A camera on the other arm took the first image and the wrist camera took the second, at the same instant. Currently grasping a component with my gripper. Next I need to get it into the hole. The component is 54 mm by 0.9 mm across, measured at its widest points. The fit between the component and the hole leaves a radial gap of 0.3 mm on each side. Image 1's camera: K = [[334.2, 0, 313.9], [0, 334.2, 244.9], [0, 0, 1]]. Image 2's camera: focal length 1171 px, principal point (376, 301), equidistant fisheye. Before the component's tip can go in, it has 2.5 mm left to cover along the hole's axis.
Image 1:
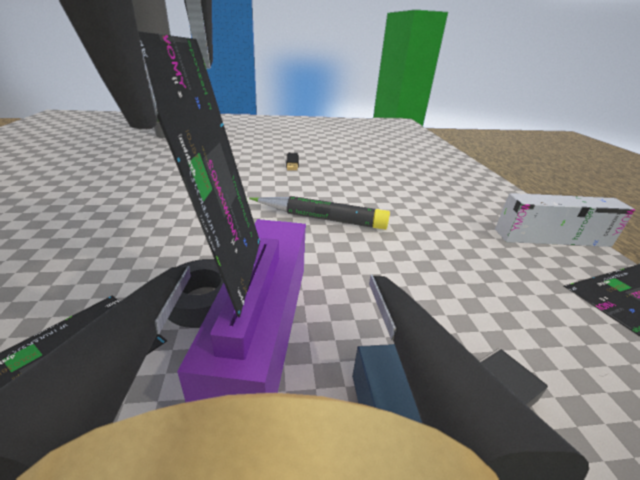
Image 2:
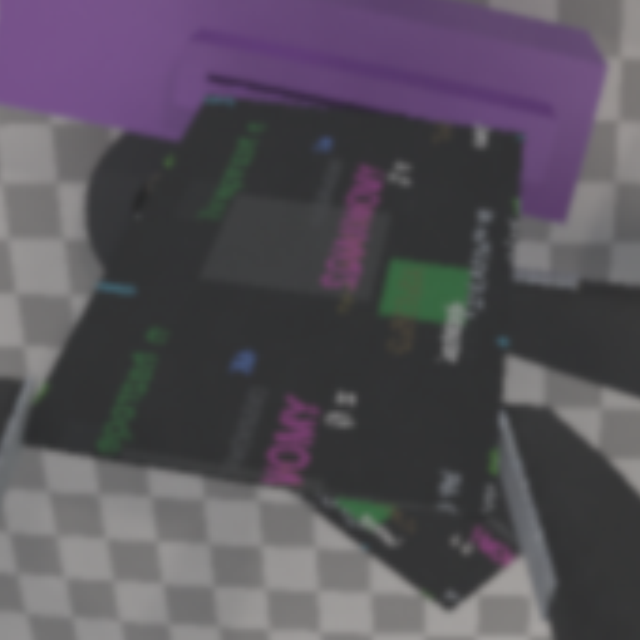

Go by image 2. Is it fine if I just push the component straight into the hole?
No. Tilt the component's tail end 4 deg right and 13 deg up in the image, pivoting on its tip. Turn it 7 deg clockwise, as seen from its tail end. Then slide it straight in.
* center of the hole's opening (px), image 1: (251, 278)
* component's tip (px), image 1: (251, 273)
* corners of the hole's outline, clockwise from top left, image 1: (263, 244), (266, 244), (233, 323), (229, 323)
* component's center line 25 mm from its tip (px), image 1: (232, 220)
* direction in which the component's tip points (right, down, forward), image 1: [0.19, 0.85, 0.49]
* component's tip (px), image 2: (363, 113)
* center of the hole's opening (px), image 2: (364, 110)
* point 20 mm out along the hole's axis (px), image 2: (353, 142)
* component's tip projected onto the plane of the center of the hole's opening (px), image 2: (364, 109)
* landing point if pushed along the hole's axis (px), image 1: (251, 278)

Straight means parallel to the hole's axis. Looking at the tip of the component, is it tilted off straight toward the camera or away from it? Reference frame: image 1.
Toward

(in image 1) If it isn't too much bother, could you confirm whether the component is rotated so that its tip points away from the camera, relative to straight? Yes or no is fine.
No
